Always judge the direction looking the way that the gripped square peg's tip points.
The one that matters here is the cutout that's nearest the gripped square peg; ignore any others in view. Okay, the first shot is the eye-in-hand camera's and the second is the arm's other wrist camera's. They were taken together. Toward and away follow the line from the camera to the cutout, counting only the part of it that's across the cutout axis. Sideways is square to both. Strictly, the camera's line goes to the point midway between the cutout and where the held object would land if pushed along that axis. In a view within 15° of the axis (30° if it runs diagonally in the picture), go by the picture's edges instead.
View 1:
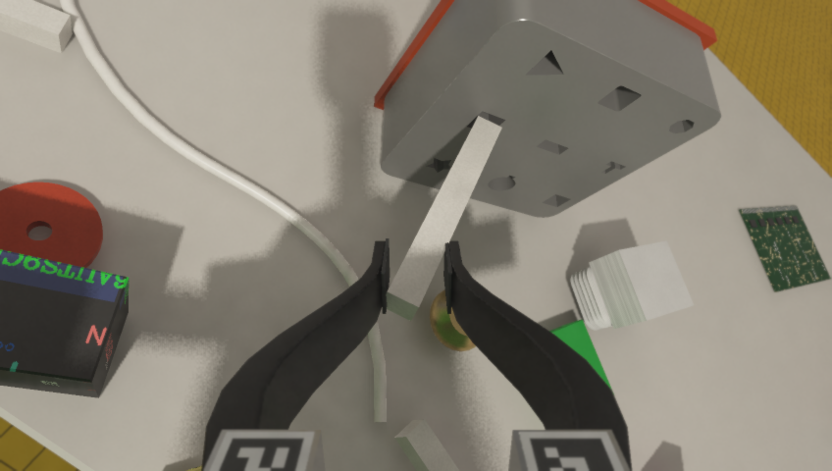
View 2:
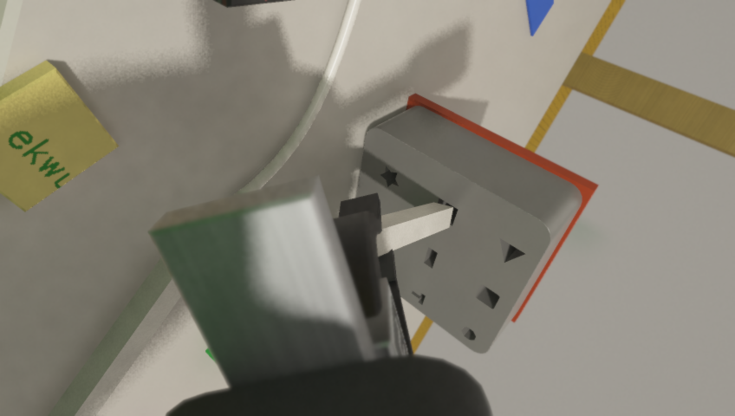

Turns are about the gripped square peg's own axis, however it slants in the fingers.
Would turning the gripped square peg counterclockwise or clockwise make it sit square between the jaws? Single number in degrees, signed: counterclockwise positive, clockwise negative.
15
